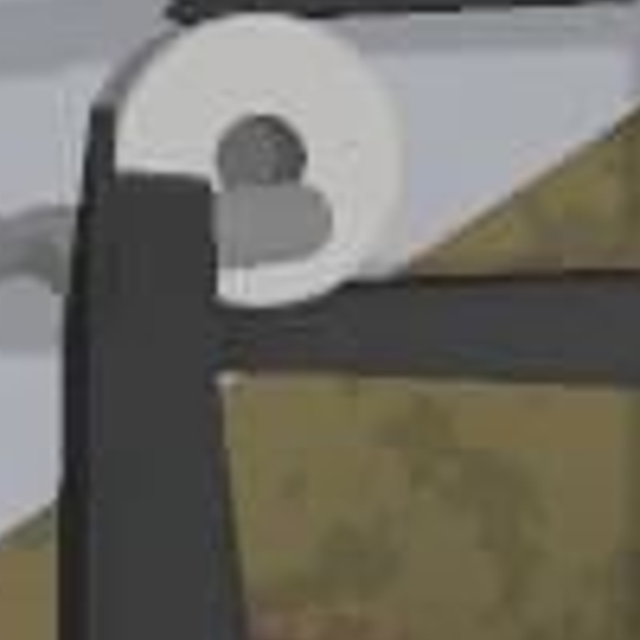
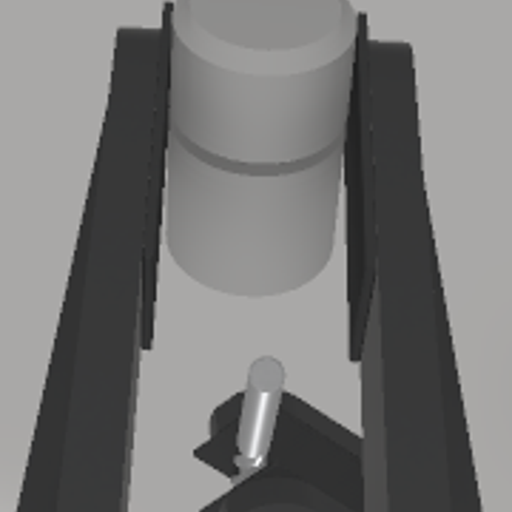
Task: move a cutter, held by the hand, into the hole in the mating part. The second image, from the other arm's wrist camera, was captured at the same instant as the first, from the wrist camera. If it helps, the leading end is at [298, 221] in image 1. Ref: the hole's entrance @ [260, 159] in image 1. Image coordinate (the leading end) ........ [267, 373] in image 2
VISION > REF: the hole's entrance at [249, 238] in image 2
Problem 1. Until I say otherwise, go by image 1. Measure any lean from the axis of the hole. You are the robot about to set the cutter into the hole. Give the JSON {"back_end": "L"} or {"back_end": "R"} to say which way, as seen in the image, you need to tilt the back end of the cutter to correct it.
{"back_end": "R"}
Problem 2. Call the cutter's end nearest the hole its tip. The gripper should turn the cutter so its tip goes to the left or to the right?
So the tip goes to the left.
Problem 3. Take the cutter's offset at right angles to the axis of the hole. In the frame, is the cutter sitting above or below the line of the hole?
Below
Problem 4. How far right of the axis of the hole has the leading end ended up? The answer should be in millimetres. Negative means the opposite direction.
-0.2
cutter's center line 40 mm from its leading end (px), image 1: [38, 252]
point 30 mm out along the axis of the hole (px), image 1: [321, 167]
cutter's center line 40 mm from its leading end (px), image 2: [248, 466]
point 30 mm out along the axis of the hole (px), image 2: [236, 424]
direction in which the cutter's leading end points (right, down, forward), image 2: [0.02, -0.52, -0.85]
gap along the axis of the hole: 21.4 mm
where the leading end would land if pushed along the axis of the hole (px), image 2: [278, 237]
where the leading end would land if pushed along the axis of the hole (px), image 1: [256, 210]
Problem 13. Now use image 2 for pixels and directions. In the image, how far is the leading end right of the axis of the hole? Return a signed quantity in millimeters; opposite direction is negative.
3.1
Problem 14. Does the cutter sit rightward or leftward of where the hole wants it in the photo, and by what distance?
Rightward, 3.1 mm
